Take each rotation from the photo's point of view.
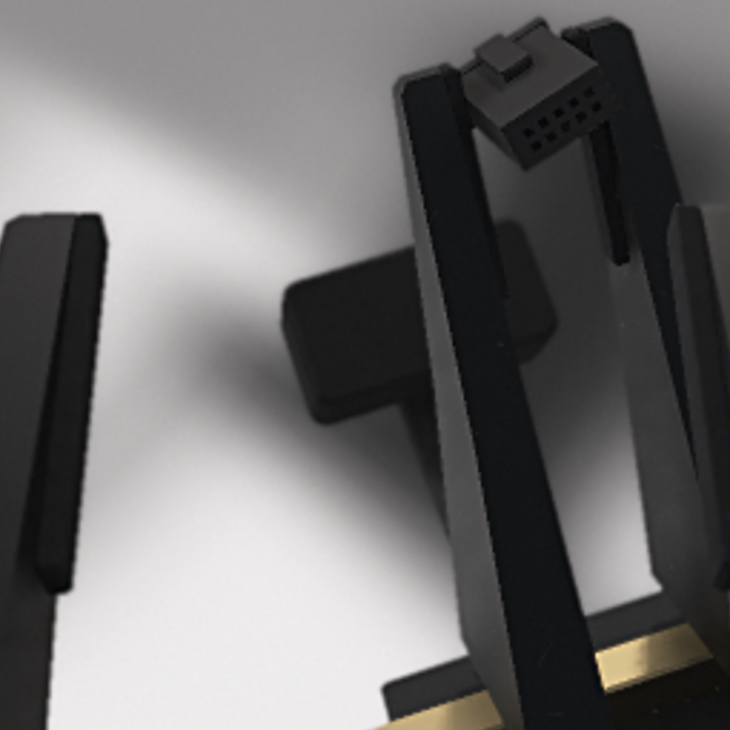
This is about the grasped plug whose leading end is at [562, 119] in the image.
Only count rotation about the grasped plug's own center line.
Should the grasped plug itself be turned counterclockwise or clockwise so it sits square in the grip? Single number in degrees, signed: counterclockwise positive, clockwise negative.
-17.1
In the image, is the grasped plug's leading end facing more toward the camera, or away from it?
toward
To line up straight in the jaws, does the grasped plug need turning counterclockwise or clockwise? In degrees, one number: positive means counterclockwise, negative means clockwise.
-17.1
